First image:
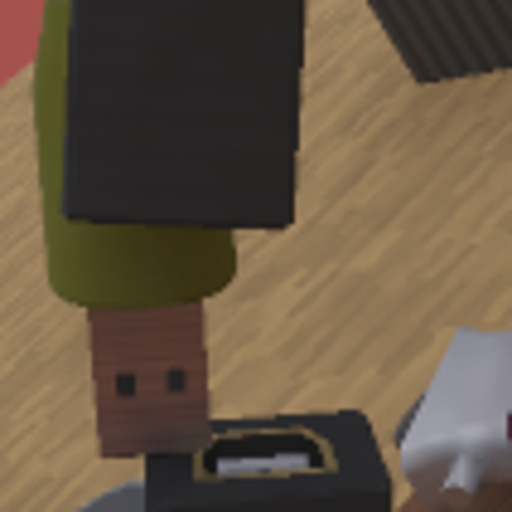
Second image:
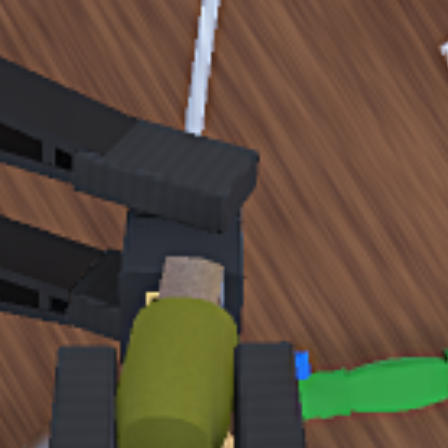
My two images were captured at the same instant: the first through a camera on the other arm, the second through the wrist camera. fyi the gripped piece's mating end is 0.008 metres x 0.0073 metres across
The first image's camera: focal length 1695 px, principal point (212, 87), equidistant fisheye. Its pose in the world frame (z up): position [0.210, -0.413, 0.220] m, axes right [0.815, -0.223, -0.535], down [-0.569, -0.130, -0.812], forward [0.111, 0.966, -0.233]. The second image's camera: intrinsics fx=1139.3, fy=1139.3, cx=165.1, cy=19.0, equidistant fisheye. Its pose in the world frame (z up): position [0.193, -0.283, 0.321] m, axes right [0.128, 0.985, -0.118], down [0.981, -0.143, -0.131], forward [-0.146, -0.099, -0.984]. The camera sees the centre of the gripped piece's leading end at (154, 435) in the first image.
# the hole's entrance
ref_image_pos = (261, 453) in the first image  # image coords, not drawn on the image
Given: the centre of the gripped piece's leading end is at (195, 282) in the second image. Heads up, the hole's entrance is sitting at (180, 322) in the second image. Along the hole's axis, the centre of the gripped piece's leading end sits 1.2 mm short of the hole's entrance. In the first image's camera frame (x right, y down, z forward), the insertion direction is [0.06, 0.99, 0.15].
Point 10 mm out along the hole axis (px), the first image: (254, 319)
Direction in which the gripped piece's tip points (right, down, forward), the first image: [0.06, 0.97, 0.23]
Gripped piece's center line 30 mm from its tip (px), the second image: (168, 438)
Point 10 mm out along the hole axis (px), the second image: (178, 369)
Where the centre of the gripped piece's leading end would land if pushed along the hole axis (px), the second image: (195, 276)
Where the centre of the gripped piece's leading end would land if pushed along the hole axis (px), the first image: (155, 451)
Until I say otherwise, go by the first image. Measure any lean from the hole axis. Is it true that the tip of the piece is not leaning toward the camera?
Yes
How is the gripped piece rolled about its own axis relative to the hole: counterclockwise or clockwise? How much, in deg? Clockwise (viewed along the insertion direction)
Counterclockwise, 2 degrees
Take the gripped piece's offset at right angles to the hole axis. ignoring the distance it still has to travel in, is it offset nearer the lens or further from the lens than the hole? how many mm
further from the lens, 1.7 mm
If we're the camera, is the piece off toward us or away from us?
away from us
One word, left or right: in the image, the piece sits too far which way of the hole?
left
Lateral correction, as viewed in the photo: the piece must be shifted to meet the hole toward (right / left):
Right
